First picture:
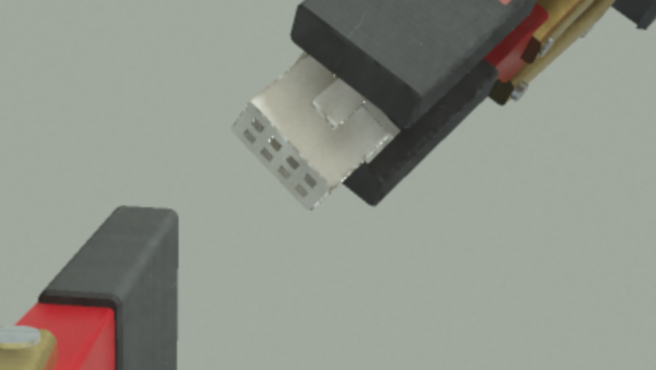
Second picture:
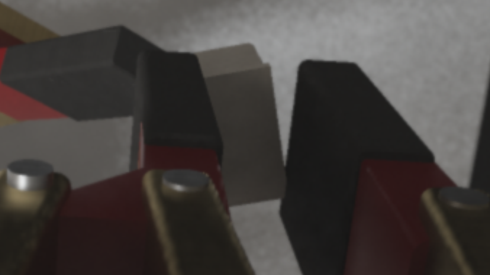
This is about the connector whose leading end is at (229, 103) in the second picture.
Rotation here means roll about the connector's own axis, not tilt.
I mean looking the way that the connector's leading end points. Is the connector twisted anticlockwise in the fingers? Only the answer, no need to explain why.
Yes
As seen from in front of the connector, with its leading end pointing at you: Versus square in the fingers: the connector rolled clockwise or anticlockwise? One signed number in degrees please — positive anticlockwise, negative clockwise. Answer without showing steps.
-14.0
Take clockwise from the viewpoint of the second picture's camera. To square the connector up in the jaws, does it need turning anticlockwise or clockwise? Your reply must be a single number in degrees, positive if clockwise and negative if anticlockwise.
+14.0
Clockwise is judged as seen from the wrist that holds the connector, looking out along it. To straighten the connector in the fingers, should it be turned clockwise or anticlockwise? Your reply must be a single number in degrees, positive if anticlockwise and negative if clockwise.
-14.0
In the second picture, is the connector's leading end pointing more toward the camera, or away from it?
Away
